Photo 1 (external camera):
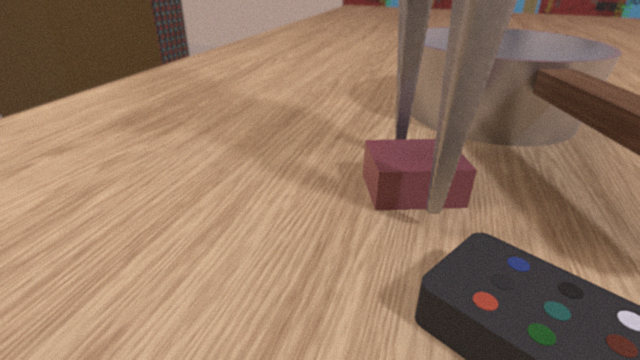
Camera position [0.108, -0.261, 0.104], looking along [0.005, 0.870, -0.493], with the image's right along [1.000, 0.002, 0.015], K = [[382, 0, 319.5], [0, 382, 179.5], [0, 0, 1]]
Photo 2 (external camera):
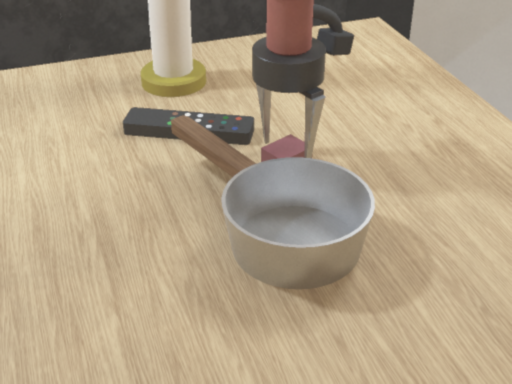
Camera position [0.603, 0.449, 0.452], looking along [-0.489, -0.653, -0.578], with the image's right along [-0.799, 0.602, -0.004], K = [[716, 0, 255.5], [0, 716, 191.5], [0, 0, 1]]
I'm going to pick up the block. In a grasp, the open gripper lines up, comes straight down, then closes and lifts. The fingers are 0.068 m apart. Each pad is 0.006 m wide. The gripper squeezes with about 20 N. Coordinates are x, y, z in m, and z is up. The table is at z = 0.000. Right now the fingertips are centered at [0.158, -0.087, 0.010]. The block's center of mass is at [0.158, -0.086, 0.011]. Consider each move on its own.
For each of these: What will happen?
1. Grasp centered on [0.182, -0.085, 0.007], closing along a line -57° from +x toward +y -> It slips out as the fingers close.
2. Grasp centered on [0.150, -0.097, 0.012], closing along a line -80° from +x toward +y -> It's held firmly, and lifts cleanly.
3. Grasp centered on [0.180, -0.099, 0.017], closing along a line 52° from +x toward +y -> It slips out as the fingers close.
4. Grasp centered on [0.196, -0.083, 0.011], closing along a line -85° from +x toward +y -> The fingers miss it, and close on air.
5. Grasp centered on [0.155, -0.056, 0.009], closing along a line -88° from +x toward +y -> A finger hits the block on the way in.
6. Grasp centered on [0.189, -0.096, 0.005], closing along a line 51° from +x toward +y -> It slips out as the fingers close.
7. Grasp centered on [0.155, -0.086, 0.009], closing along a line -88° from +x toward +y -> It's held firmly, and lifts cleanly.
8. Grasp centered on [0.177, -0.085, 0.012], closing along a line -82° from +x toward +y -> It's held firmly, and lifts cleanly.
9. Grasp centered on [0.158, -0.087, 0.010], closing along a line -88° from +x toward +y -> It's held firmly, and lifts cleanly.
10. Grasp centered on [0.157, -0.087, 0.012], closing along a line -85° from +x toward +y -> It's held firmly, and lifts cleanly.
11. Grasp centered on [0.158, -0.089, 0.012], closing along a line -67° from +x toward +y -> It's held firmly, and lifts cleanly.
